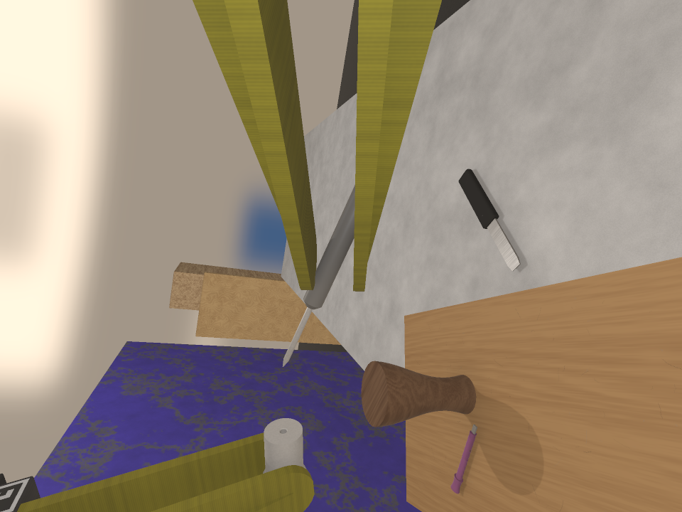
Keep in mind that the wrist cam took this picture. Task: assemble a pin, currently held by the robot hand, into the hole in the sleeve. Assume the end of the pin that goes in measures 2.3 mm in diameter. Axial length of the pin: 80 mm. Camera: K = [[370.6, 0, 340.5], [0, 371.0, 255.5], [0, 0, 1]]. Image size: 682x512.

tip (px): [282, 366]
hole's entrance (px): [283, 430]
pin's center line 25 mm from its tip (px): [307, 312]
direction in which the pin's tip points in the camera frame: [-0.41, 0.89, 0.21]
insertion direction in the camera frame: [-0.01, 0.97, 0.23]

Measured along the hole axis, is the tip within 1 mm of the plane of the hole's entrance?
no
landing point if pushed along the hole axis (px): [284, 424]
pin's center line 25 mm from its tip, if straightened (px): [281, 307]

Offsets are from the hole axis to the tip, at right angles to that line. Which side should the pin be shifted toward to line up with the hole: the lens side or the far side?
the lens side

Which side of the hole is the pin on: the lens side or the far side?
the far side

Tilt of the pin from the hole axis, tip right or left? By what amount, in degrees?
left, 24°

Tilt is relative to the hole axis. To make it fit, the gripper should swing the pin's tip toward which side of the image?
Right
